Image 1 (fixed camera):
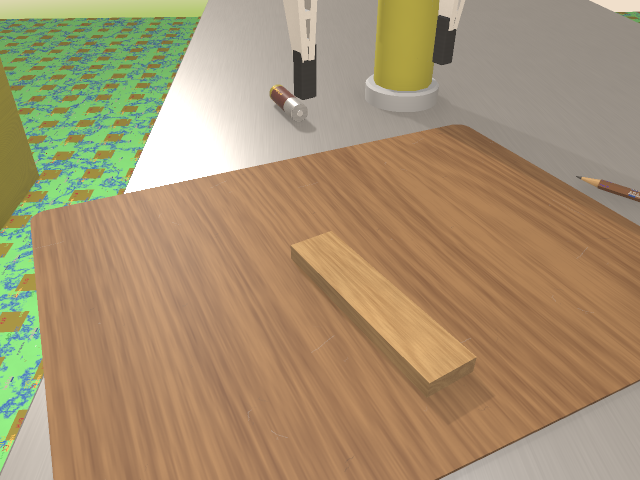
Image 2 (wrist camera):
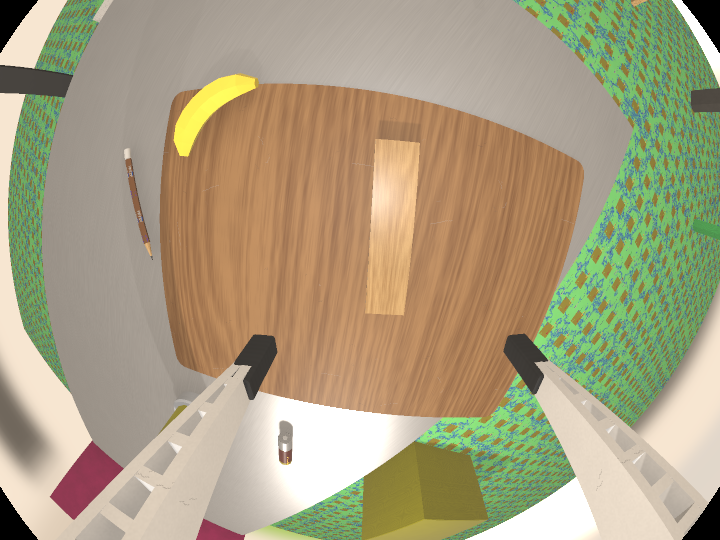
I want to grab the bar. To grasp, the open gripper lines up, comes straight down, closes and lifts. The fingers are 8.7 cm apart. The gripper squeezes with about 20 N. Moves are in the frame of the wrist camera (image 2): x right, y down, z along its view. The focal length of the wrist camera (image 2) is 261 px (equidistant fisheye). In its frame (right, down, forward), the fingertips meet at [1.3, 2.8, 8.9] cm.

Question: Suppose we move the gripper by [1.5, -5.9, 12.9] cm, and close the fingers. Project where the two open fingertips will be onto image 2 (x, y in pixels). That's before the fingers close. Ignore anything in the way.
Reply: [340, 232] and [441, 234]

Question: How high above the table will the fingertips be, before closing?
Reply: 0.7 cm

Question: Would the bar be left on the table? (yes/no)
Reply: no

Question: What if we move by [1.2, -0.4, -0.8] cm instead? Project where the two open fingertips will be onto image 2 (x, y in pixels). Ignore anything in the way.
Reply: [304, 341] and [540, 335]

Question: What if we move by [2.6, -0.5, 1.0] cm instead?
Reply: [346, 328] and [539, 322]

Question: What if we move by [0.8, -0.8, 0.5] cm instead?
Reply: [298, 321] and [514, 319]

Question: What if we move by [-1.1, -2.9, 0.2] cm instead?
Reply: [248, 266] and [481, 269]

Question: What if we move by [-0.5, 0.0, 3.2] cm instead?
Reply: [286, 326] and [463, 327]

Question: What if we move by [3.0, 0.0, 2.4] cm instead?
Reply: [357, 332] and [528, 326]

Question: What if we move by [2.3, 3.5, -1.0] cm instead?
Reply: [337, 440] and [545, 419]

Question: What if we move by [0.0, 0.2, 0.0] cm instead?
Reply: [277, 350] and [504, 349]
